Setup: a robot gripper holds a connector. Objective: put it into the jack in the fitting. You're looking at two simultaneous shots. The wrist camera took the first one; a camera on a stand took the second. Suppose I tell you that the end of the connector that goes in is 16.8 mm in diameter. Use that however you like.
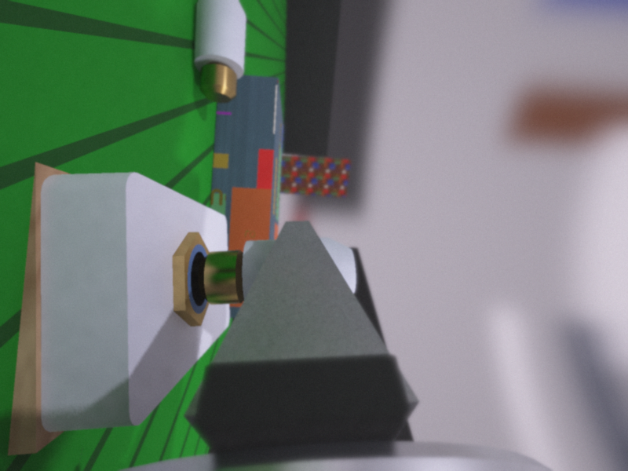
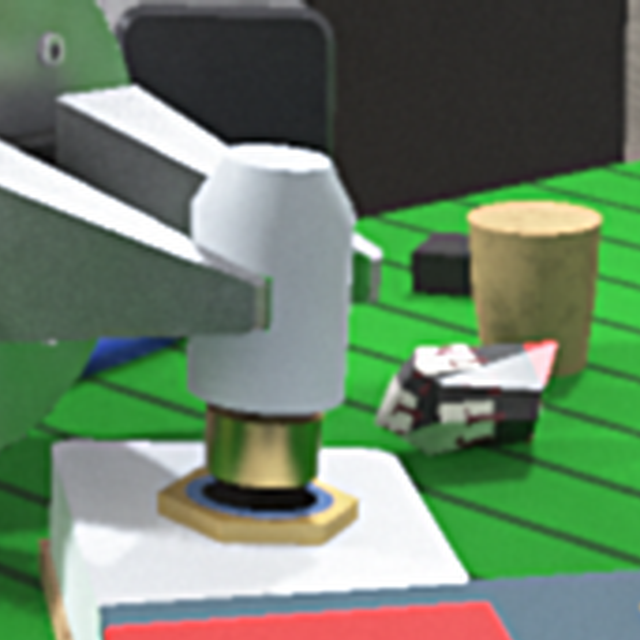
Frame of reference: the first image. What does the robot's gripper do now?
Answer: It's lined up and straight, so guide it straight in.
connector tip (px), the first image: x=204, y=278
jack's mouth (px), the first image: x=199, y=278
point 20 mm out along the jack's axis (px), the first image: x=263, y=275
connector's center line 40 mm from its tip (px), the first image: x=330, y=271
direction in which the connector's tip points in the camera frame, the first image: [-1.00, 0.04, -0.05]
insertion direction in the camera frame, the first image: [-1.00, 0.04, -0.06]
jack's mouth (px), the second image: x=260, y=495
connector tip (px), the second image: x=260, y=486
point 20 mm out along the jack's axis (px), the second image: x=266, y=359
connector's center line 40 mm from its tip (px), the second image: x=274, y=208
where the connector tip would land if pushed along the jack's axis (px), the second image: x=260, y=495
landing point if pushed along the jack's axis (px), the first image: x=199, y=278
